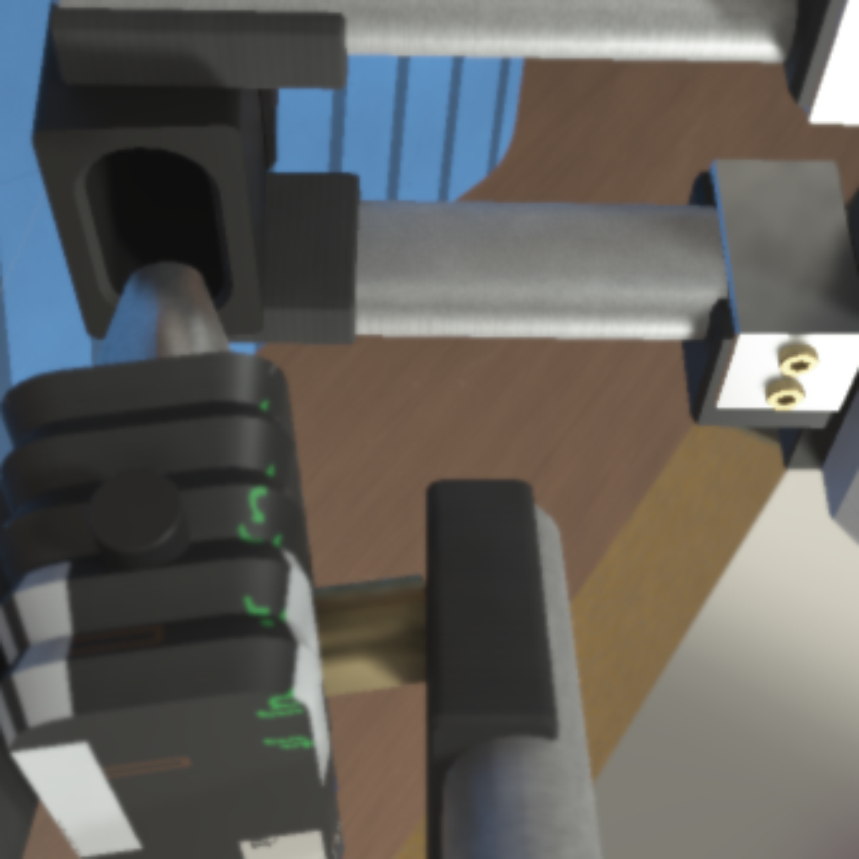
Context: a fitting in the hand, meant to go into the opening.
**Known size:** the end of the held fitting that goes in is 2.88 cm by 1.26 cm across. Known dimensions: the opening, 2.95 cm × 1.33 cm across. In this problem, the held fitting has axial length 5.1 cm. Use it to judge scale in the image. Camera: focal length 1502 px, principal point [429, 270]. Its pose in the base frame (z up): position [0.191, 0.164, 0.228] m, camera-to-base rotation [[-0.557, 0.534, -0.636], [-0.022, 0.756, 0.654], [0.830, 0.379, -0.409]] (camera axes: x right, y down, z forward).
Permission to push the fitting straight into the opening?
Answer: Not yet. Swing the fitting's tail end 5° left, pivoting on its tip. Move the fitting 2 mm left and 8 mm farther from the camera. Then slide it straight in.

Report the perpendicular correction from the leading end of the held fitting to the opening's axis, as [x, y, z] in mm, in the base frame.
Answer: [0.7, 7.0, -3.4]

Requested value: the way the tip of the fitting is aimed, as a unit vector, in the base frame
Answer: [-0.72, -0.21, -0.66]

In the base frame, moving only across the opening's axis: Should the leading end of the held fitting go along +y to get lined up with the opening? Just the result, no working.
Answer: Yes

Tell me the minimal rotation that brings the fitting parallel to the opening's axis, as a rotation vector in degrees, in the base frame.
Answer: [-1, 5, -1]
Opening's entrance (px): [157, 241]
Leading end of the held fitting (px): [172, 313]
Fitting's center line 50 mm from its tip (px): [198, 810]
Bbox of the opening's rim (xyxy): [85, 154, 223, 317]
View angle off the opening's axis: 52°
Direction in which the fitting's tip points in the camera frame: [-0.14, -0.80, 0.59]
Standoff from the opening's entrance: 15 mm
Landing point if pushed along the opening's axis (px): [178, 200]
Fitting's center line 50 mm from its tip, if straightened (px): [142, 815]
